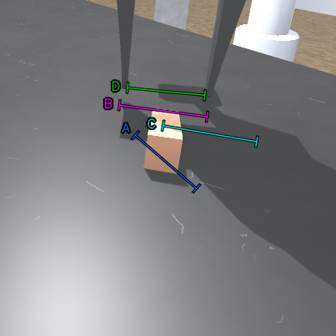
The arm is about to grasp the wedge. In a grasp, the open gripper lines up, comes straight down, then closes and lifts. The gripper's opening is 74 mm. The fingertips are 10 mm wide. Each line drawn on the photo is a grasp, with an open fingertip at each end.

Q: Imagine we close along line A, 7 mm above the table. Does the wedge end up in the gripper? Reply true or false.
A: false
